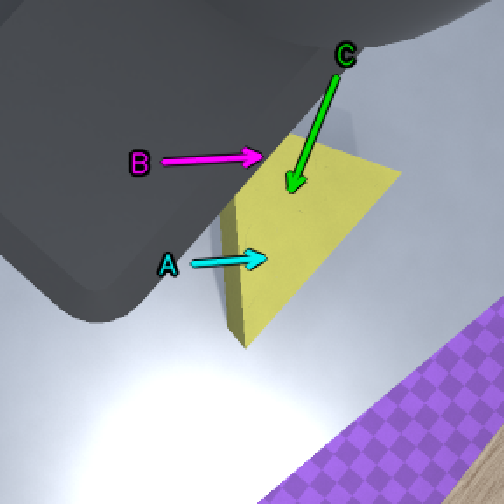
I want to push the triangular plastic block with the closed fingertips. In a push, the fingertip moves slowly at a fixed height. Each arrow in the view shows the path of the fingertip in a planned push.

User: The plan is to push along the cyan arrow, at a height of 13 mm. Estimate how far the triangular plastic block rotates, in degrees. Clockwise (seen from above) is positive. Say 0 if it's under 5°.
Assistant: -24
